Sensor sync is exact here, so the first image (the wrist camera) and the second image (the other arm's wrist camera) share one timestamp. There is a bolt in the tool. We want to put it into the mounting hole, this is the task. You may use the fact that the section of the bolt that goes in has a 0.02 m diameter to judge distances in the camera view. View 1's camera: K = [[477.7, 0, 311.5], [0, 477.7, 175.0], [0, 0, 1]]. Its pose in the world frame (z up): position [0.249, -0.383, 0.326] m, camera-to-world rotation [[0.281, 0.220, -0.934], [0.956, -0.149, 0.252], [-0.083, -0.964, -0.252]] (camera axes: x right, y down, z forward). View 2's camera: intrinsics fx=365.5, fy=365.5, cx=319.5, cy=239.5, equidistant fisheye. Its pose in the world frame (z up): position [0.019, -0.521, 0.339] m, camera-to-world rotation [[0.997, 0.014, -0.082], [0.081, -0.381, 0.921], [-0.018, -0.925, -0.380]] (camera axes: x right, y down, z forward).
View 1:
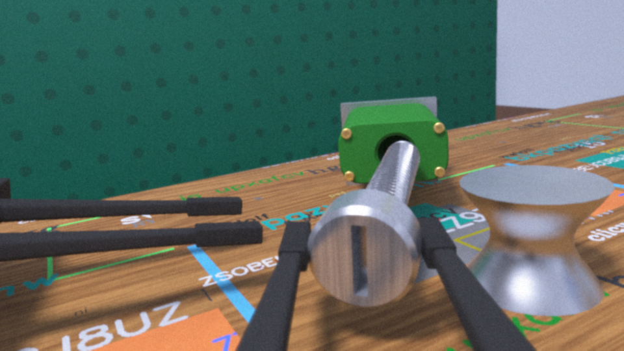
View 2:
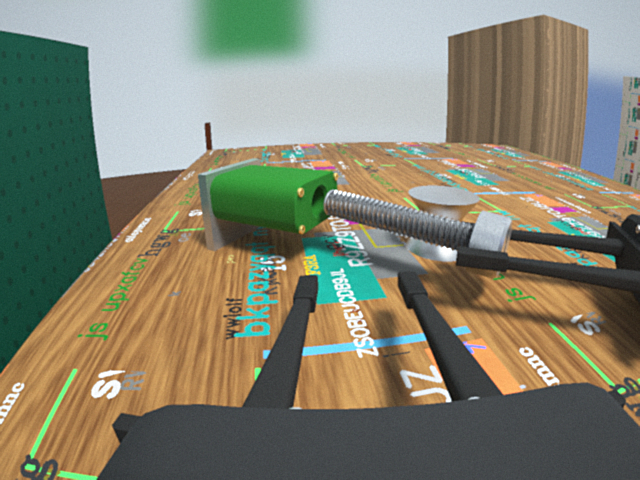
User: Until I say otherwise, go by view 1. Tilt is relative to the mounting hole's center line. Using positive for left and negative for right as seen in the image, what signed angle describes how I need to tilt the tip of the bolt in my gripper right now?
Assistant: 9°

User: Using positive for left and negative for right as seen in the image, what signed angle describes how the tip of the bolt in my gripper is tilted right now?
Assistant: -9°

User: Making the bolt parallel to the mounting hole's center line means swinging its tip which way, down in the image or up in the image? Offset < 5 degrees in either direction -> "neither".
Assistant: neither

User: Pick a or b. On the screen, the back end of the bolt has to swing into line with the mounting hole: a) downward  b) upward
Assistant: b

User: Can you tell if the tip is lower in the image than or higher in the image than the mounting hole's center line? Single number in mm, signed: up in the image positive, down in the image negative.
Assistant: -0.4

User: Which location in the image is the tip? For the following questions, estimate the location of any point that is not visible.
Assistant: [402, 156]

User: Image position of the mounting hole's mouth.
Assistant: [395, 153]

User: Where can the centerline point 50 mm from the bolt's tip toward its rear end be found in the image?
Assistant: [391, 185]

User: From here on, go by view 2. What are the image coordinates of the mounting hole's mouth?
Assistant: [320, 201]

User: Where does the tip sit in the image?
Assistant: [330, 202]

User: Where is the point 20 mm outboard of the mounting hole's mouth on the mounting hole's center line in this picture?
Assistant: [344, 204]

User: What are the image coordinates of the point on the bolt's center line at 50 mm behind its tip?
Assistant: [391, 217]

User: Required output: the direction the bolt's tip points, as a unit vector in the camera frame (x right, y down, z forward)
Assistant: [-0.79, -0.26, 0.56]

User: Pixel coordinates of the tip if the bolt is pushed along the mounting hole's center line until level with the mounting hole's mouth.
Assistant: [322, 201]

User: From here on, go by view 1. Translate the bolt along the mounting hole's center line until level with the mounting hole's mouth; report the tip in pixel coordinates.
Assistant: [402, 154]
